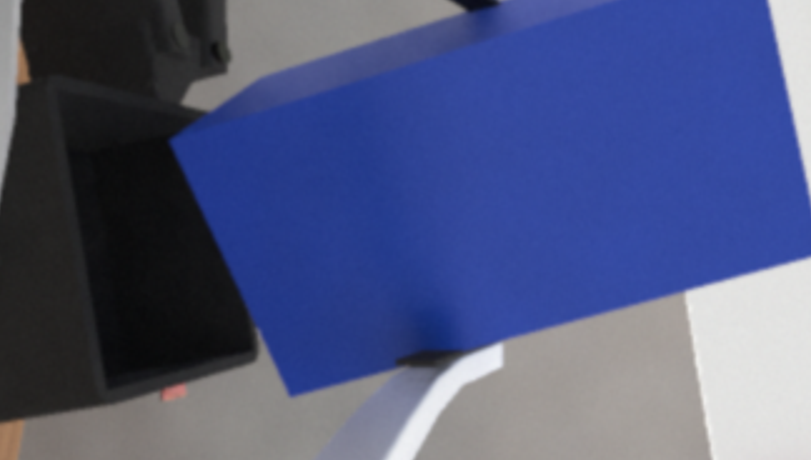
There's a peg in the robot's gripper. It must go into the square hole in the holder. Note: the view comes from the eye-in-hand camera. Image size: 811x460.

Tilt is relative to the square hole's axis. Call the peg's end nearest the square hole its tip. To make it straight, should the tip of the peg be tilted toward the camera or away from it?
The tip should be tilted 3° away from the camera.

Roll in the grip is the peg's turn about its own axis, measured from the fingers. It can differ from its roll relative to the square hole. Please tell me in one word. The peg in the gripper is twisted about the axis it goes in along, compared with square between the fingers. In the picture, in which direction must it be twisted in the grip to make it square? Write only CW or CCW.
CW

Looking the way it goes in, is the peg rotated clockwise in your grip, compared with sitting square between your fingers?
No

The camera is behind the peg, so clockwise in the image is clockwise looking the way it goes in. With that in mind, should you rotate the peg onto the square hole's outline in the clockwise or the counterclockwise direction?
Rotate it in the clockwise direction.

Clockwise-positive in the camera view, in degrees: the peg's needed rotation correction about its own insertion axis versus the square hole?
23°

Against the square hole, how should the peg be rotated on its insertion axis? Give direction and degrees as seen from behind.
Clockwise 23°

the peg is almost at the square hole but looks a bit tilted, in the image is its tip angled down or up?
its tip is angled down.

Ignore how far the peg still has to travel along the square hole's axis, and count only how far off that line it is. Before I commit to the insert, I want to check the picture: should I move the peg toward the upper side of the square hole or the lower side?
Move it toward the upper side in the picture.

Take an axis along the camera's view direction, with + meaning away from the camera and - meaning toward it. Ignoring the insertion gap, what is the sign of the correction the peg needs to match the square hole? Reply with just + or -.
-
